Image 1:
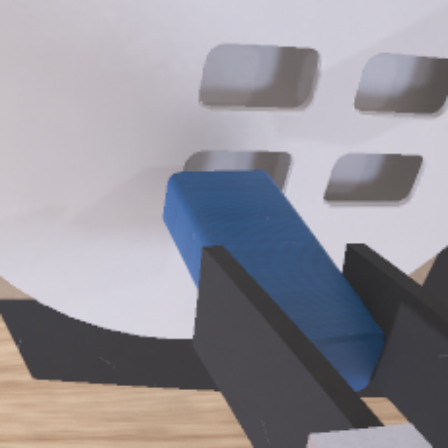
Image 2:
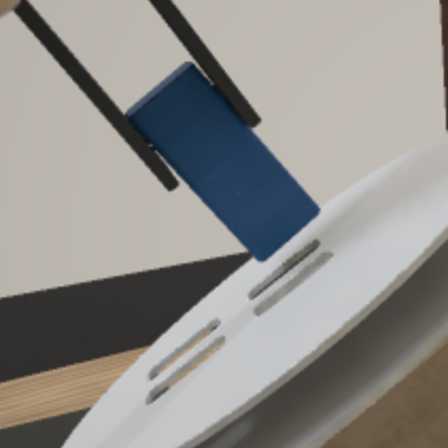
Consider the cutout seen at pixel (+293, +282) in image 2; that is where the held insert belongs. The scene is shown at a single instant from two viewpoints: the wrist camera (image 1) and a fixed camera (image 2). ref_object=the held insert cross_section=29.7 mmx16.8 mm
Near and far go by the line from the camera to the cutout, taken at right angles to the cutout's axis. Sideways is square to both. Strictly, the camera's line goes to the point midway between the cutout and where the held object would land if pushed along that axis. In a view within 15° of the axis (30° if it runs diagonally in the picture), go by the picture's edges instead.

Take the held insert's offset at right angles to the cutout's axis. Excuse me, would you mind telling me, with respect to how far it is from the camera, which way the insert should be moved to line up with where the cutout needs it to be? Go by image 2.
Nearer the camera
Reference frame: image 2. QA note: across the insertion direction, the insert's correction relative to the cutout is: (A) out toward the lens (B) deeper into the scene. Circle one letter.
A
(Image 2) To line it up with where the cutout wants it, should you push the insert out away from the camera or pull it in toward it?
Pull in
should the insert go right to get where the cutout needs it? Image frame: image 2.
no
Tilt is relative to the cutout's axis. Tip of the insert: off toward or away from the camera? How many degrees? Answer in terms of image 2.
Away, 8°
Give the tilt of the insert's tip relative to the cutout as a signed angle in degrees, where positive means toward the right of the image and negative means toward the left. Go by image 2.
+3°
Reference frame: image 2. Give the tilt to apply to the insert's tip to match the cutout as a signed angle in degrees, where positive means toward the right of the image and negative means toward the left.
-3°
